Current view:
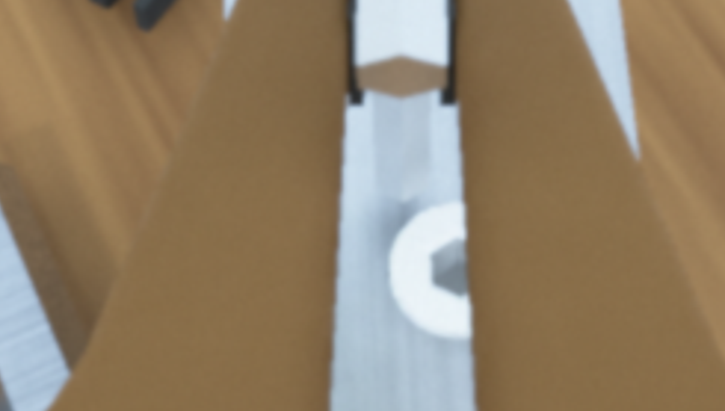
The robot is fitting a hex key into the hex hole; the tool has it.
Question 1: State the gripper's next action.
Tilt the hex key's top 2° further from the camera, pivoting on its tip. Turn it 3° anticlockwise, as seen from its top. Move the hex key 5.5 mm to the right and 7.4 mm nearer to the camera. Then slide it straight in.
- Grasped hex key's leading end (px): (402, 174)
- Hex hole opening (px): (459, 264)
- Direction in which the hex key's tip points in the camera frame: [0.02, 0.54, 0.84]
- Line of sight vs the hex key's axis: 23°
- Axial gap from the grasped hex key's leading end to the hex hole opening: 4.0 mm
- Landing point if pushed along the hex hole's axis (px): (402, 193)
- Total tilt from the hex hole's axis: 2°
